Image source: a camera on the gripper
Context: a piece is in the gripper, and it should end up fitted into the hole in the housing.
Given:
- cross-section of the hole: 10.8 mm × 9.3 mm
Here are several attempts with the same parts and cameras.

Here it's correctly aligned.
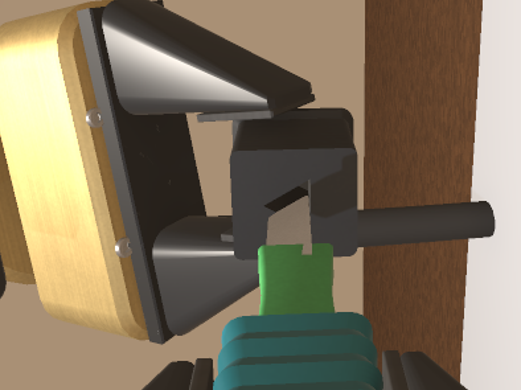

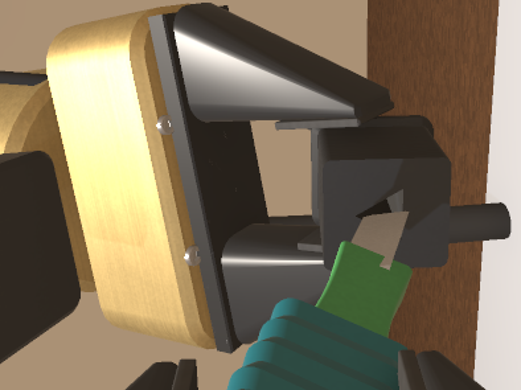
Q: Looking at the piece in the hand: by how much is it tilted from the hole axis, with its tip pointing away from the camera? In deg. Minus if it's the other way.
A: 8
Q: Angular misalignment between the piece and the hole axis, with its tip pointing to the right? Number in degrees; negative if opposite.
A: 17
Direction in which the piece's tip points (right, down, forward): [0.27, -0.19, 0.94]

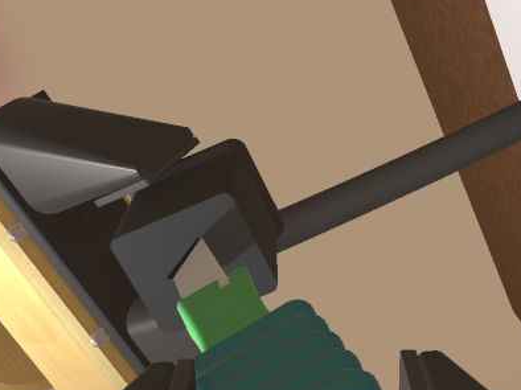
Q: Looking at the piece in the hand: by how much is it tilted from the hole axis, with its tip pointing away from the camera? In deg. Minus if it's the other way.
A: 16
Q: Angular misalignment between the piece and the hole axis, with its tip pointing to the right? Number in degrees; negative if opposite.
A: -15
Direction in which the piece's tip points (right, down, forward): [-0.37, -0.06, 0.93]

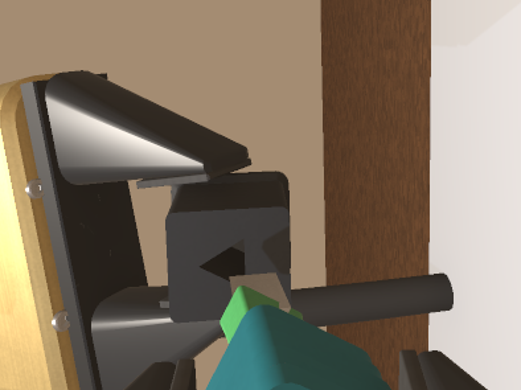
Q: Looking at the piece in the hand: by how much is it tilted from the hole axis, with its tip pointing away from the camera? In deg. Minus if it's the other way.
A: 8
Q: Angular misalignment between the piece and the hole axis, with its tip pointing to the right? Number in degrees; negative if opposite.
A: -4
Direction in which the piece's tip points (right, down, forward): [-0.19, 0.04, 0.98]

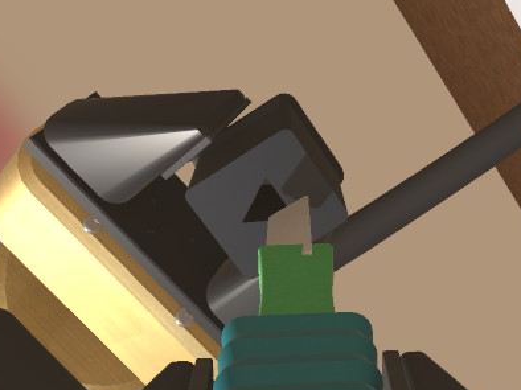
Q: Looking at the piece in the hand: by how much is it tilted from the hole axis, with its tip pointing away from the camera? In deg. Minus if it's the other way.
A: -1
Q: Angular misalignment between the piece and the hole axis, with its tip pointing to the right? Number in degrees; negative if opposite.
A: 1
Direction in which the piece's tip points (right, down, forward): [-0.05, -0.22, 0.97]
